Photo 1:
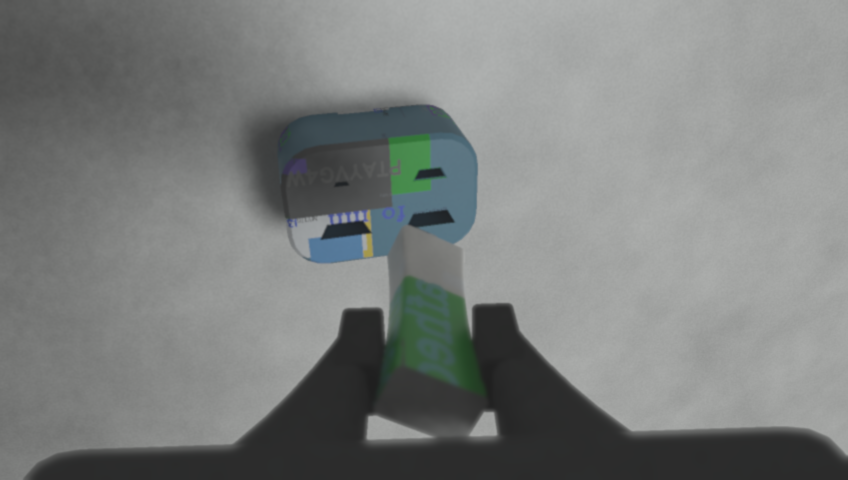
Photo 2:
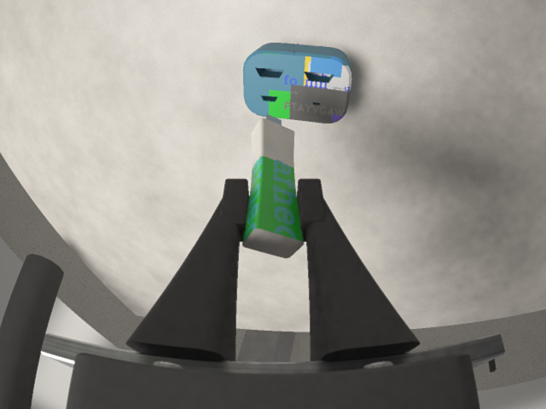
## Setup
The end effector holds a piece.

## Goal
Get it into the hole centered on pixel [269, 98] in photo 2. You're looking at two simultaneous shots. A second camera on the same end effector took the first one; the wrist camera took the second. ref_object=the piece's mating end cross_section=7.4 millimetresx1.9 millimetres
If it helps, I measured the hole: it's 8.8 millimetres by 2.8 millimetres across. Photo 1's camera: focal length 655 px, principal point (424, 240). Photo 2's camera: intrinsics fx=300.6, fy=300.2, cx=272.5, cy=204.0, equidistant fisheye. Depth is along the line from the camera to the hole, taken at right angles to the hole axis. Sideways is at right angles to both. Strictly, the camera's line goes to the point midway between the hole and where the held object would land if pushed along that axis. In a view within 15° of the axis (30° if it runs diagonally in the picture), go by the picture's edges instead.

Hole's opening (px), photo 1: (429, 173)
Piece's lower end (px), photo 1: (425, 234)
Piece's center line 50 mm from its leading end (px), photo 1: (429, 351)
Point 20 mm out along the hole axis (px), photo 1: (448, 207)
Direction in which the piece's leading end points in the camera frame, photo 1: [-0.01, -0.41, 0.91]
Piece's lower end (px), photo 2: (273, 118)
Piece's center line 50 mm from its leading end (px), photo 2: (273, 205)
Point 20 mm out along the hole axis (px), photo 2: (259, 113)
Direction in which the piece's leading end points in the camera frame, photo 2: [0.00, -0.75, 0.66]
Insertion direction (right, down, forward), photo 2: [0.21, -0.65, 0.73]
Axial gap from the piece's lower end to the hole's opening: 28.0 mm
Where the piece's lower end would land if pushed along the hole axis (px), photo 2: (284, 96)
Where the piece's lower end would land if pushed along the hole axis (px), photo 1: (402, 184)

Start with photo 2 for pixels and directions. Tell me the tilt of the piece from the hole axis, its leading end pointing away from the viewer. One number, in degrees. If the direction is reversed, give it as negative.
-1

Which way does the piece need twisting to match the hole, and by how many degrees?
Counterclockwise, 27°

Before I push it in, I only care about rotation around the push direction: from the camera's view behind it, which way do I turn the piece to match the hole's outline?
Counterclockwise

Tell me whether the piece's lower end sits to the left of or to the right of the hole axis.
Right

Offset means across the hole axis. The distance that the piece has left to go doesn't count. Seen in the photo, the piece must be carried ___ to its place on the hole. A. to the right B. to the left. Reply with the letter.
B

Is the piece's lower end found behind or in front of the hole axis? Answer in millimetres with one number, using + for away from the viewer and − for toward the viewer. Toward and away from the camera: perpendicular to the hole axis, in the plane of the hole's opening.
-5.5

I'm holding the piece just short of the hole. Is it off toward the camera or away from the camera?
It's off toward the camera.

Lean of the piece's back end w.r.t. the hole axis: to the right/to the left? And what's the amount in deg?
Right, 14°

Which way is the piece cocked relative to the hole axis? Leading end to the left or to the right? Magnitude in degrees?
Left, 14°

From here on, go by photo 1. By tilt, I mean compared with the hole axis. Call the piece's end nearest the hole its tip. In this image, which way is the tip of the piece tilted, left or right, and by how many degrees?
Right, 8 degrees
